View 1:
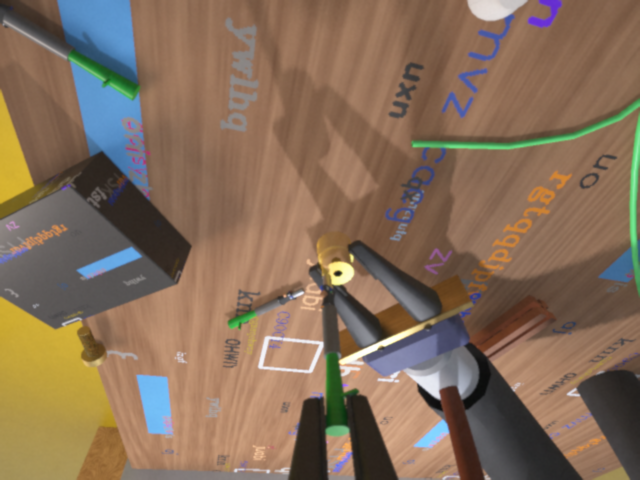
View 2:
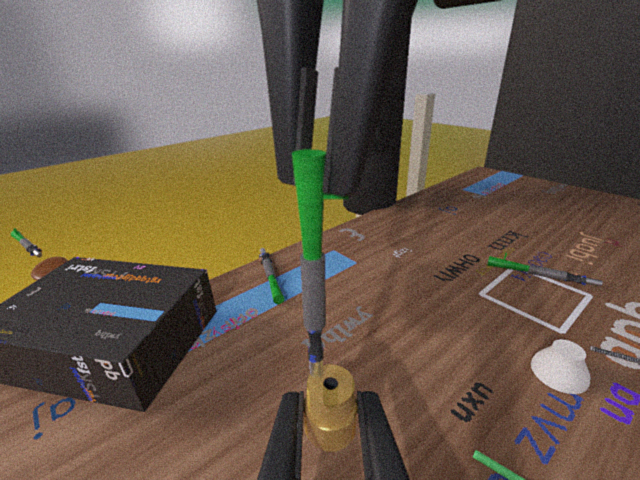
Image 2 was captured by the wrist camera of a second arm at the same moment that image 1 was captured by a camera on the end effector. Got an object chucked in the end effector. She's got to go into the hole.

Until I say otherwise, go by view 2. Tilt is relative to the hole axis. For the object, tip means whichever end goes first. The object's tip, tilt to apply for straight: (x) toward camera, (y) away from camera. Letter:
y
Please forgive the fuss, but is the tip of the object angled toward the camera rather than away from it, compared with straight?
Yes
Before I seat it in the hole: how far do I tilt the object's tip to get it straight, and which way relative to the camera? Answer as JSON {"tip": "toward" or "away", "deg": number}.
{"tip": "away", "deg": 2}
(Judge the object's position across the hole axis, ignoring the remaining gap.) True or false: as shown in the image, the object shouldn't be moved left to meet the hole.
True
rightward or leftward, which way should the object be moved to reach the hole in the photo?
rightward
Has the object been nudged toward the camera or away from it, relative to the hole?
Away from it
